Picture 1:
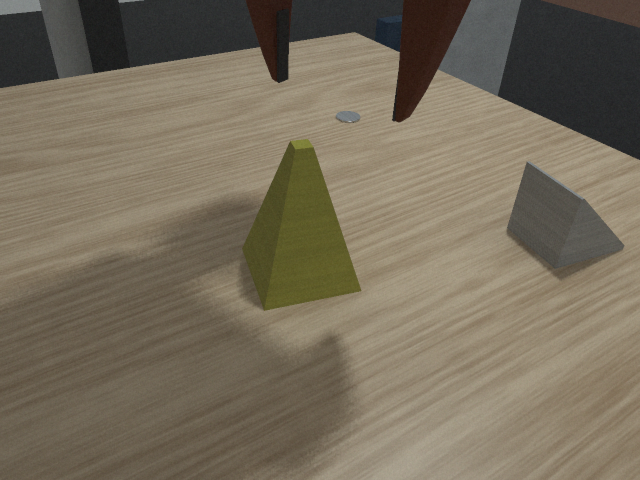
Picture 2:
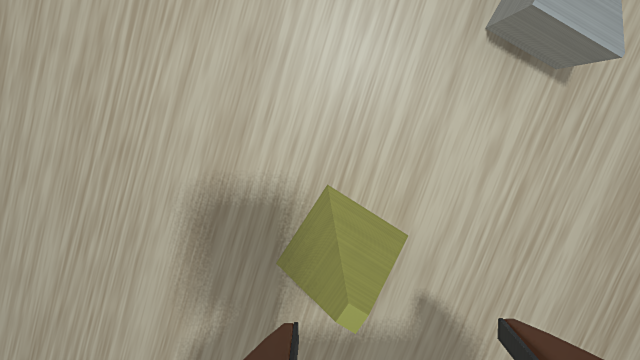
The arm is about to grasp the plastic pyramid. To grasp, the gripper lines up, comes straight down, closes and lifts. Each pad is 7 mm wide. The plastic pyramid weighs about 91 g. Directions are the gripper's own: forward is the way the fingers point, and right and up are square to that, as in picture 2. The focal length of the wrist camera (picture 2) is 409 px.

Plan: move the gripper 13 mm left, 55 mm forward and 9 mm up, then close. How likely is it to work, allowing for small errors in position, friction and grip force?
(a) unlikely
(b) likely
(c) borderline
a

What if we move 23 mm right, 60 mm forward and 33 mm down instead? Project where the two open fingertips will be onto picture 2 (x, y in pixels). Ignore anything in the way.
[354, 329] and [489, 326]

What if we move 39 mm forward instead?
[303, 281] and [457, 278]

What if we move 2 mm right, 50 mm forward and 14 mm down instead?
[310, 302] and [453, 299]

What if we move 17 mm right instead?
[349, 330] and [548, 326]
